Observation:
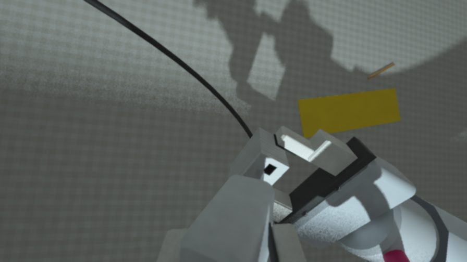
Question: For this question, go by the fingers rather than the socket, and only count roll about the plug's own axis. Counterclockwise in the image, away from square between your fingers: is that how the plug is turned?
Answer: No

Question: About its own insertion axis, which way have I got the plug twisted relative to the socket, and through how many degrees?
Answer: Counterclockwise, through 33 degrees.

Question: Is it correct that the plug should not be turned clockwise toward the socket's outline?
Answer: No

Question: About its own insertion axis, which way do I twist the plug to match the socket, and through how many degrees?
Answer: Clockwise, through 33 degrees.

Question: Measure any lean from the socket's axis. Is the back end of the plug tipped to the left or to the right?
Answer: left

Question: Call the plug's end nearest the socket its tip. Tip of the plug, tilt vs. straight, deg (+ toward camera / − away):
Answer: -14°

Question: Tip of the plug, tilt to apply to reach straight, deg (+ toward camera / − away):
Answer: 14°
